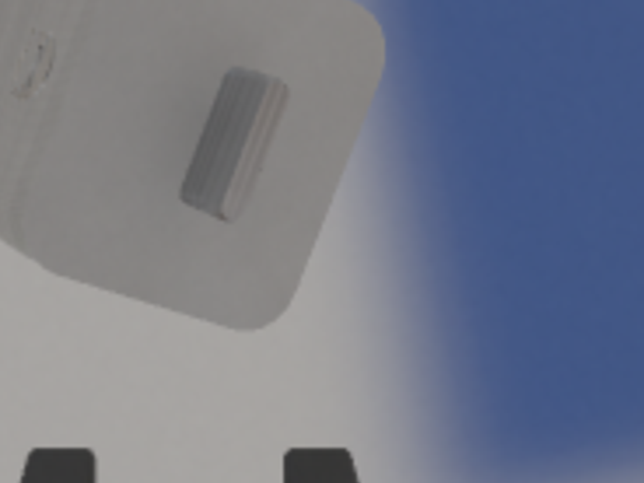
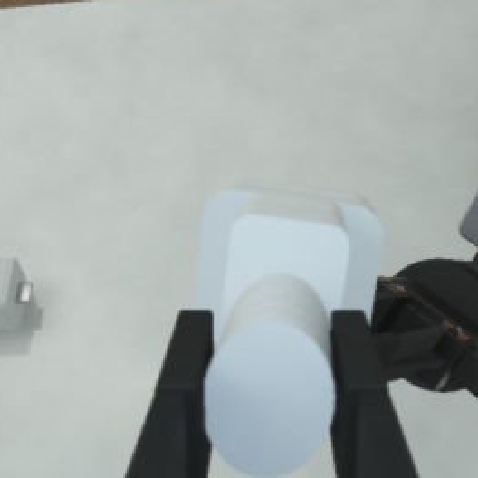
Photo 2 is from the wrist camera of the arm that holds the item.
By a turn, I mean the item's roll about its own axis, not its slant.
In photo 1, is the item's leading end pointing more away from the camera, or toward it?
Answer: toward
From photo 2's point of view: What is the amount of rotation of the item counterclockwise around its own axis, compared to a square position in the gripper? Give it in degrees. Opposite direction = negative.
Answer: -7.1
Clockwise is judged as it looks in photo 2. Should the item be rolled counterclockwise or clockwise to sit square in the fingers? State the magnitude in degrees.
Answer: counterclockwise, 7.1°
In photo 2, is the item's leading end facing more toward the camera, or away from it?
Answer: away
